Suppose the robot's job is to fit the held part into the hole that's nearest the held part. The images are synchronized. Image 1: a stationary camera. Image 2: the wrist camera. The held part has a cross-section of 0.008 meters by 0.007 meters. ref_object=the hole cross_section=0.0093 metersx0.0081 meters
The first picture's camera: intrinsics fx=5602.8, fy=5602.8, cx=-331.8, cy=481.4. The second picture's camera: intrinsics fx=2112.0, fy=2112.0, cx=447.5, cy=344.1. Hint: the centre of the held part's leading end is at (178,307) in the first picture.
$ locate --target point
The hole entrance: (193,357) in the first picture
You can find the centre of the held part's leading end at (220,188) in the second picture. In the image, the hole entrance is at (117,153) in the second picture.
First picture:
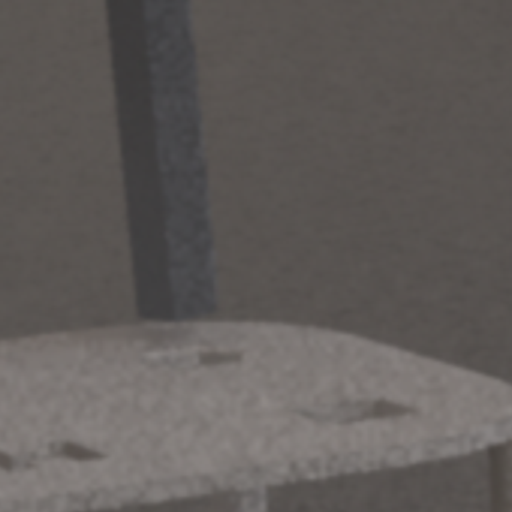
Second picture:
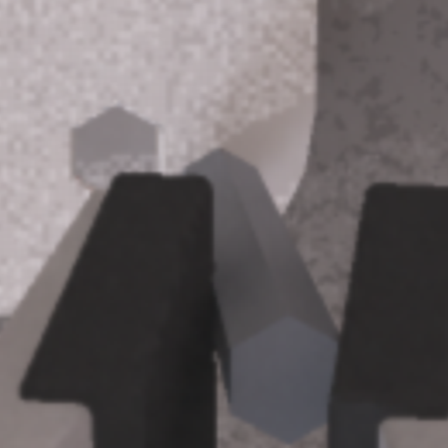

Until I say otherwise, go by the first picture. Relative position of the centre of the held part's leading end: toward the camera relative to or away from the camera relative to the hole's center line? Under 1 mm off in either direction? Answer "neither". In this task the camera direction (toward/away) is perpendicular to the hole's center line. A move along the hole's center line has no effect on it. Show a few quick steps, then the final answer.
The first picture: leading end at (178,307), hole at (193,357)
The second picture: leading end at (220,188), hole at (117,153)
Let g be the gap along the axis, d the offset away from the first picture's camera, and s the offset to the right in the first picture
s ≈ -1.1 mm
In the first picture it looks 4.5 mm out along the axis: 0.98 g + 0.18 d = 4.5
In the second picture it looks 7.7 mm out along the axis: 0.28 g + 0.78 d + 0.56 s = 7.7
Solving: g = 2.8 mm, d = 9.6 mm
Answer: away
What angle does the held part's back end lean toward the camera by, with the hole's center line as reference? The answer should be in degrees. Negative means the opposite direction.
10
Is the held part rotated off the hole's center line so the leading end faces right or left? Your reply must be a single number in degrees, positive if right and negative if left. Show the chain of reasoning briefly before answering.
Leading end at (178,307)
20 mm back along its center line: (157,93)
If it were straight, that would be at (167,83)
The difference has a component of 10.3 px left
At about 11.45 px/mm, that's 10.3 / 11.45 = 0.9 mm
Its back end leans asin(0.9 / 20) = 3° that way, so its leading end points right
Answer: 3
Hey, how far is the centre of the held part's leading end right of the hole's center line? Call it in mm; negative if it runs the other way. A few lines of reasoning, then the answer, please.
Leading end at (178,307), hole at (193,357)
Gap along the axis ≈ 2.7 mm
Pushed straight in, it lands at (179,337)
Its miss has a component of 12.4 px left
Scale that way ≈ 11.42 px/mm
Offset = 12.4 / 11.42 = 1.1 mm
Answer: -1.1
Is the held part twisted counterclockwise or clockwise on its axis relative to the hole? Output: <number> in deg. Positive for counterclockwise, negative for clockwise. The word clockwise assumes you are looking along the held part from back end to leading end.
0
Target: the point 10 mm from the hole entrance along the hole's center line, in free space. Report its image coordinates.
(187,243)
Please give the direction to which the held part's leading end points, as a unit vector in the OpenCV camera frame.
[0.13, 0.93, 0.36]
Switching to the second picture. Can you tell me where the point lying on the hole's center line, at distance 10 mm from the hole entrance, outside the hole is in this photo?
(133,180)
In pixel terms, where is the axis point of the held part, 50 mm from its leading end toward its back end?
(256,291)
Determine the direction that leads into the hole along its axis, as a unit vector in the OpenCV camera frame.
[-0.29, -0.32, 0.90]
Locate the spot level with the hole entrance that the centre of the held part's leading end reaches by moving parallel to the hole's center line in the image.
(214,181)
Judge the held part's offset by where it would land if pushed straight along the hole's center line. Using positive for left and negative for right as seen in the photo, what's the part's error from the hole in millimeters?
-9.2 mm
